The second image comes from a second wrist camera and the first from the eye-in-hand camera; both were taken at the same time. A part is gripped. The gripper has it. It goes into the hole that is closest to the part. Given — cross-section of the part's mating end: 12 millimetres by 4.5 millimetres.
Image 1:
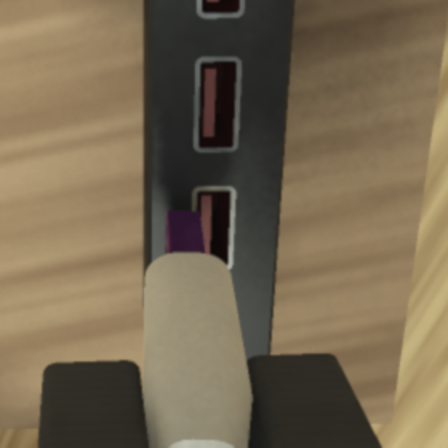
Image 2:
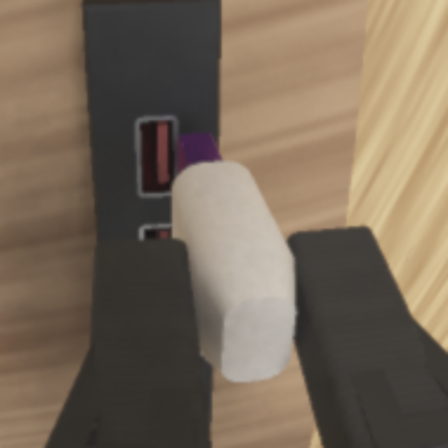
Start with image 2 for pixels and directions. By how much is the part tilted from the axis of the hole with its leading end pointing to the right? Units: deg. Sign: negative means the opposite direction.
-3
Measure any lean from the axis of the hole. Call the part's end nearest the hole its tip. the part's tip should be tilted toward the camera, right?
yes
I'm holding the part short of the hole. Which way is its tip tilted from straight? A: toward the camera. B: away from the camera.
B
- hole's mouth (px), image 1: (212, 229)
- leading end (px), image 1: (181, 248)
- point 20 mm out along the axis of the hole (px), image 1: (236, 323)
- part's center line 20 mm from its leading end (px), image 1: (190, 357)
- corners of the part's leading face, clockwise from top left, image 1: (166, 209), (200, 210), (196, 285), (164, 284)
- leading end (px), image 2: (194, 170)
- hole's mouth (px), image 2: (157, 157)
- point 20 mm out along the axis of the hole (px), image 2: (171, 240)
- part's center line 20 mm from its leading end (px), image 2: (224, 253)
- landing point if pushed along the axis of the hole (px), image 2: (190, 155)
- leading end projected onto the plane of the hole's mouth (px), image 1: (178, 230)
